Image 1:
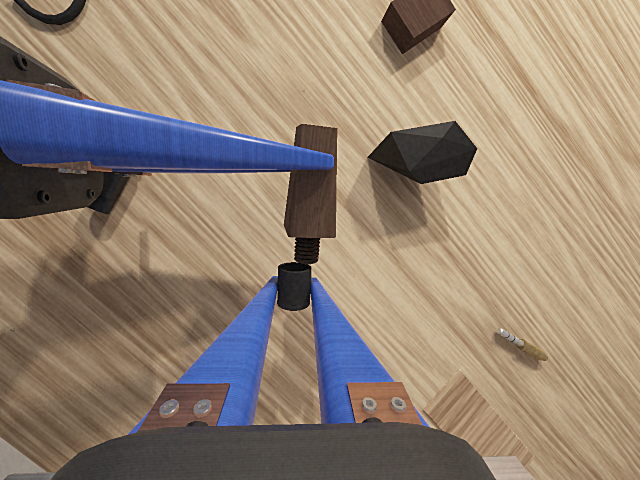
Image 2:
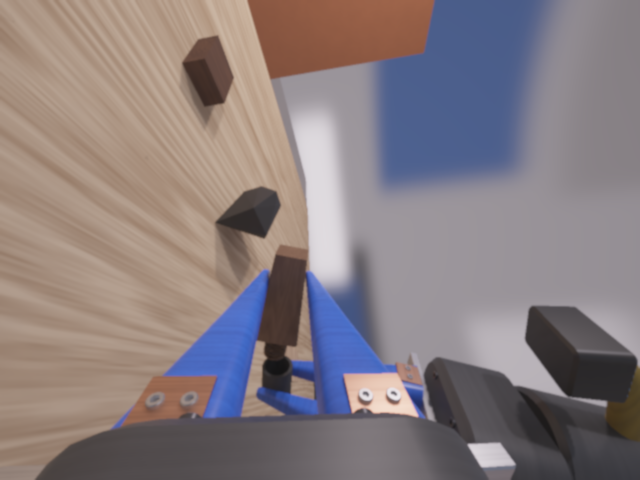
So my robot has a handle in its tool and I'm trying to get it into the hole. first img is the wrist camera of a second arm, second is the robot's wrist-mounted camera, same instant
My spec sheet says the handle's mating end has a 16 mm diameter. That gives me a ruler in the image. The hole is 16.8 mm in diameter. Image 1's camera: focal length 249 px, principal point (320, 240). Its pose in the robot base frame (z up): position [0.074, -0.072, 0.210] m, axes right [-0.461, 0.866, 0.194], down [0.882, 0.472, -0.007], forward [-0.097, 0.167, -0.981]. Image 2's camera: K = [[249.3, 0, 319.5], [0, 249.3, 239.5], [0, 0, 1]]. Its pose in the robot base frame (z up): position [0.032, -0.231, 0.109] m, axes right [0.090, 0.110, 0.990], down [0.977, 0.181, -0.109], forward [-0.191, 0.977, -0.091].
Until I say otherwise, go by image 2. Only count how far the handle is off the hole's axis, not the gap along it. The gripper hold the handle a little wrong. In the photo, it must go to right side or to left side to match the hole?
Right side

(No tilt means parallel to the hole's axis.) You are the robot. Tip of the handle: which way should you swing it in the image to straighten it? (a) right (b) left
a

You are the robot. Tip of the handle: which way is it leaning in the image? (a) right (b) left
b

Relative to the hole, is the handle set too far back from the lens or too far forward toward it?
Too far back from the lens, 8.0 mm.

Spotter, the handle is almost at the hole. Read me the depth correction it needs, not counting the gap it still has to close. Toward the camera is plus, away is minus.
+8.0 mm

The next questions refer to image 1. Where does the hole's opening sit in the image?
(294, 267)

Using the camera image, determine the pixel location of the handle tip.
(306, 259)

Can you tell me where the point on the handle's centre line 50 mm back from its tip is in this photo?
(312, 179)

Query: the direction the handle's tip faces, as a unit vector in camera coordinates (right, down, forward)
[-0.08, 0.95, 0.31]

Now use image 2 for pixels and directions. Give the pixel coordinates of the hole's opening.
(277, 365)

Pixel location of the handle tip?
(274, 352)

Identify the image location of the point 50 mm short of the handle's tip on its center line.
(285, 290)

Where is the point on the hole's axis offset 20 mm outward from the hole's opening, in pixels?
(278, 341)

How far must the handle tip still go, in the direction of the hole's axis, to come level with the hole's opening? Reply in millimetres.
3.5 mm

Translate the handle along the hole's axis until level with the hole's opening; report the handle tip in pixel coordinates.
(274, 356)

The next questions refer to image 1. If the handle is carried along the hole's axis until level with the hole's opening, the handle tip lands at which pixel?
(306, 265)

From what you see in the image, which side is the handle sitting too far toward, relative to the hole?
The right

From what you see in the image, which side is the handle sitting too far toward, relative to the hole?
The right
